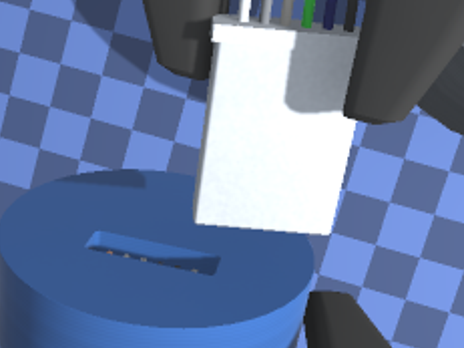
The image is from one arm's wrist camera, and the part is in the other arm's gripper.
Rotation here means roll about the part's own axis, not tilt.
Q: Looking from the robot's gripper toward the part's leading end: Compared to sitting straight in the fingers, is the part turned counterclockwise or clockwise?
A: Counterclockwise
